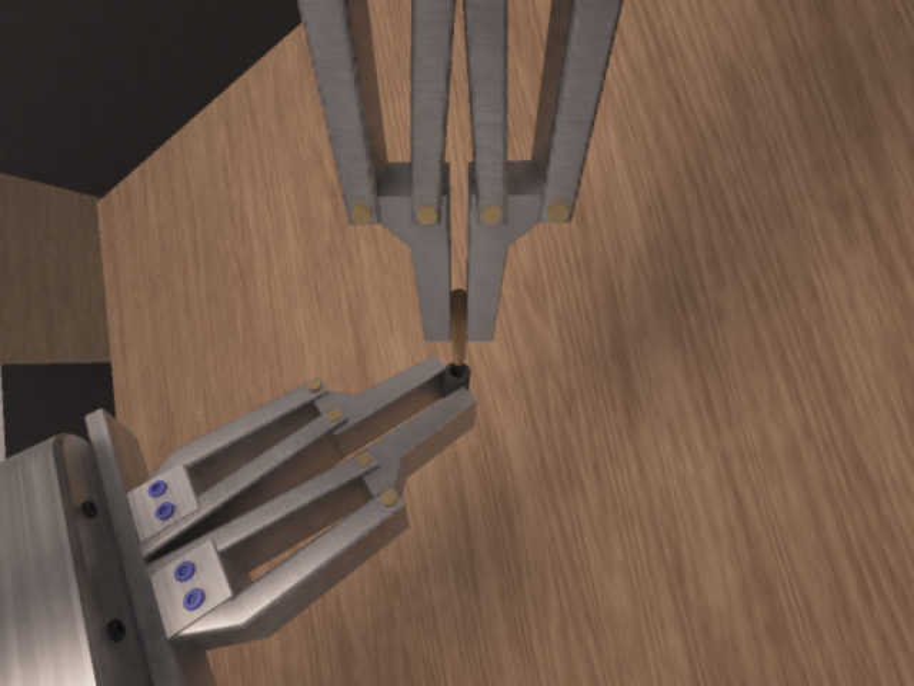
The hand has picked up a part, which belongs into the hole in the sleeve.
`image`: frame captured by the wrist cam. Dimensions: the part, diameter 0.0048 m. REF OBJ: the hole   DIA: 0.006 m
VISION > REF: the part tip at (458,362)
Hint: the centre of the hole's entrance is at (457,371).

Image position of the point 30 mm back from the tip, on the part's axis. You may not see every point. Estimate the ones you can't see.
(458,295)

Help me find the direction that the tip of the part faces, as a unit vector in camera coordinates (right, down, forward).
[0.03, 0.71, 0.70]

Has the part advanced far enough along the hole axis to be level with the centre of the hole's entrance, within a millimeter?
No

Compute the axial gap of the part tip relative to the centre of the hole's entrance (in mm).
5.2 mm

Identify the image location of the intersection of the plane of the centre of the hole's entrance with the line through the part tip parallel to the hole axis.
(457,371)

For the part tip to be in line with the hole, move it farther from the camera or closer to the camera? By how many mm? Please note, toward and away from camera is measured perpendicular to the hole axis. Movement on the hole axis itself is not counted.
0.0 mm

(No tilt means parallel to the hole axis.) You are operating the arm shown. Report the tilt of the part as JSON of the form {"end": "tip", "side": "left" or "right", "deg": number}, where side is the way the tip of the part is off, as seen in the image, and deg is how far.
{"end": "tip", "side": "right", "deg": 4.1}

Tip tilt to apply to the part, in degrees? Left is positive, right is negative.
+4.1°

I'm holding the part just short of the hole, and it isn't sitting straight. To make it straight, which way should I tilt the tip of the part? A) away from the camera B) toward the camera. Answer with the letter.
A

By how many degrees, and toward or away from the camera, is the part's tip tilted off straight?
4.4 degrees, toward the camera.
